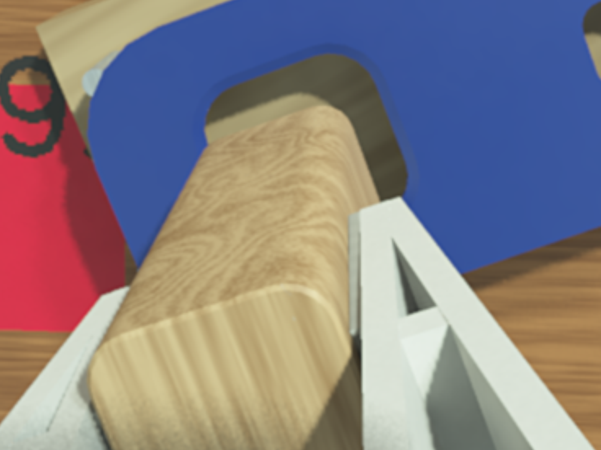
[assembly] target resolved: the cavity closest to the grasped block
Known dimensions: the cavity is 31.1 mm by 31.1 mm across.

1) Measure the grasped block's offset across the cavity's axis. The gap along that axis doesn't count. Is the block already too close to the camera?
Yes
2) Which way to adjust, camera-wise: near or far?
Far.
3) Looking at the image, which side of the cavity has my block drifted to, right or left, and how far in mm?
Left, 1 mm
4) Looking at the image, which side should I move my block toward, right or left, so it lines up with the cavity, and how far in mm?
Right, 1 mm
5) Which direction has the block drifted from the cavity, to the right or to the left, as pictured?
It has drifted to the left.
